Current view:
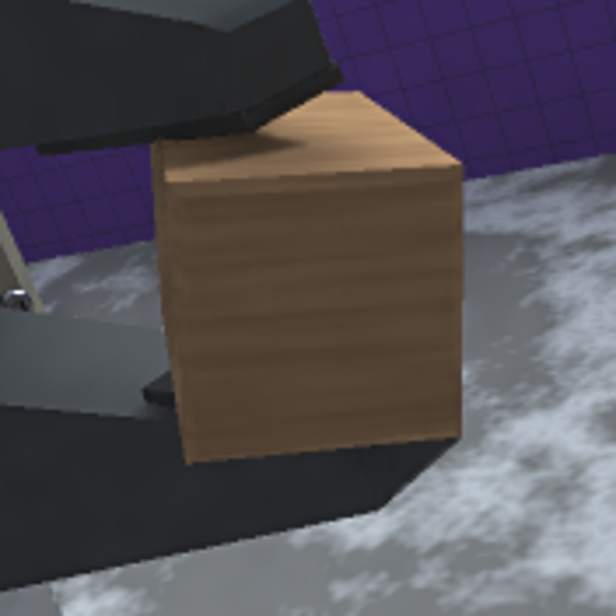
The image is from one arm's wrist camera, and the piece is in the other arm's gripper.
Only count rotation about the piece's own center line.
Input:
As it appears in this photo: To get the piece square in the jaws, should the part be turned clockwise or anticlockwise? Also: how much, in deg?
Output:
17.8° anticlockwise
